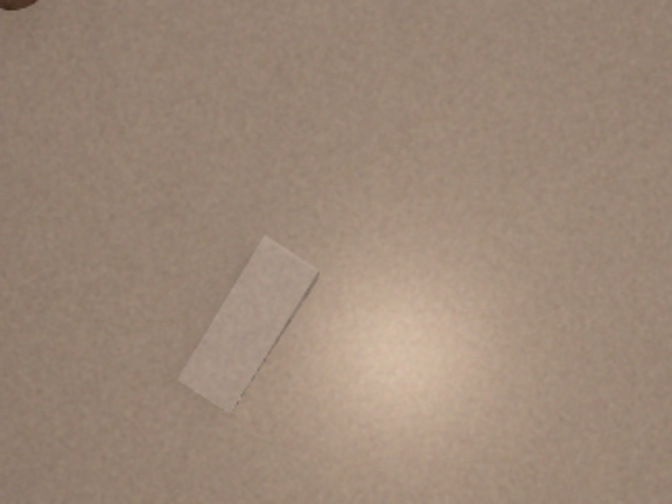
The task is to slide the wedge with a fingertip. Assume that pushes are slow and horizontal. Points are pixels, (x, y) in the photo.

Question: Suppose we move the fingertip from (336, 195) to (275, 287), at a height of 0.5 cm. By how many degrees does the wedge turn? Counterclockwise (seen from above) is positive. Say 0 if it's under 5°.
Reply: 0
